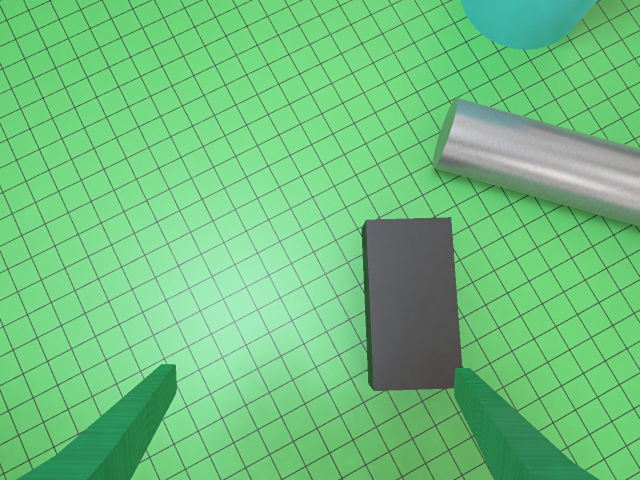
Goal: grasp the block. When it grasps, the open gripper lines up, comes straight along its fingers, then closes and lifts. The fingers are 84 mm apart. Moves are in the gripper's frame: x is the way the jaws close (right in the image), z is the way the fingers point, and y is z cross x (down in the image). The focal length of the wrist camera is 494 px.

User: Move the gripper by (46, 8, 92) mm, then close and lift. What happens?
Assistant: It's held firmly, and lifts cleanly.
